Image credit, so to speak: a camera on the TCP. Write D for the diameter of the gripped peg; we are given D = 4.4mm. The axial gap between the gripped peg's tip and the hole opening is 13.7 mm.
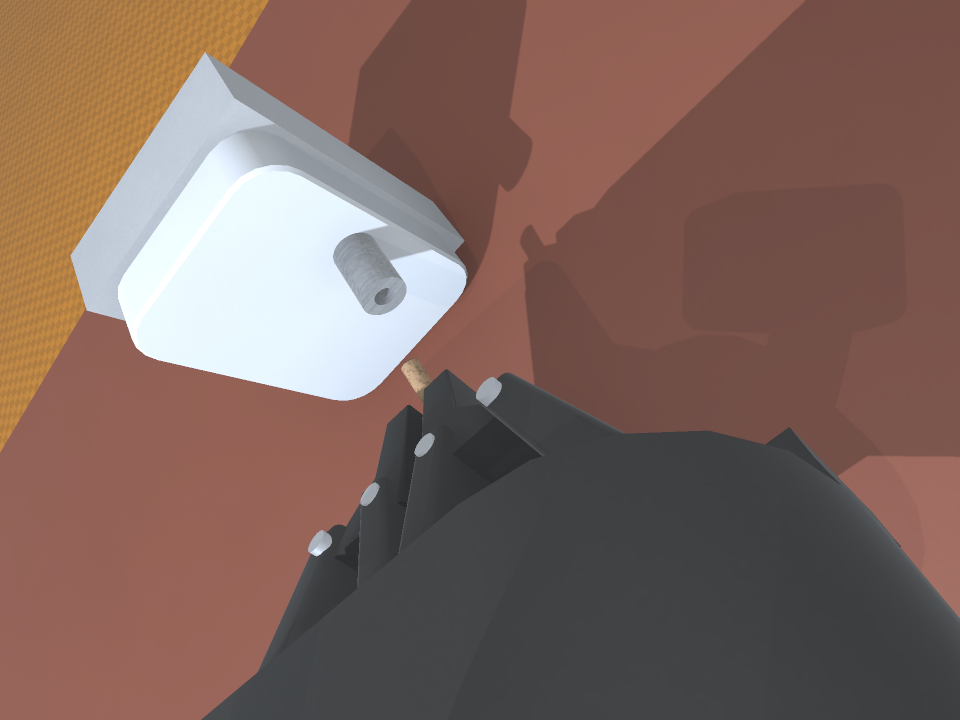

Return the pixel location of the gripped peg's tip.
(408,363)

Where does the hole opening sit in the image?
(384,296)

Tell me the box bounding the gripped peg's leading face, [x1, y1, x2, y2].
[402, 358, 415, 368]

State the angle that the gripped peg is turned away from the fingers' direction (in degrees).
43°

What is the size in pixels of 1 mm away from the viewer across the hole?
2.9

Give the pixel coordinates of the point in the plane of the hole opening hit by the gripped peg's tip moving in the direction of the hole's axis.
(383,322)

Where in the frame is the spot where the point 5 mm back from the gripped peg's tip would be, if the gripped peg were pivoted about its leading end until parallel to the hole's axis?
(419,378)

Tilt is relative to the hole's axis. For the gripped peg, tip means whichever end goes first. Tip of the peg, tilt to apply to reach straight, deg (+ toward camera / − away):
-9°

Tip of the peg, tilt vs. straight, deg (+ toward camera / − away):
9°

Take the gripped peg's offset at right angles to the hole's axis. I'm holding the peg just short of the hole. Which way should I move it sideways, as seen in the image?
Right.

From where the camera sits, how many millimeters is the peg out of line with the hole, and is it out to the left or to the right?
3.6 mm, to the left

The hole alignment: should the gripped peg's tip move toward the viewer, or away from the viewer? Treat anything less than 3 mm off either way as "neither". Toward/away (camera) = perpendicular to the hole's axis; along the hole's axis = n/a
Toward
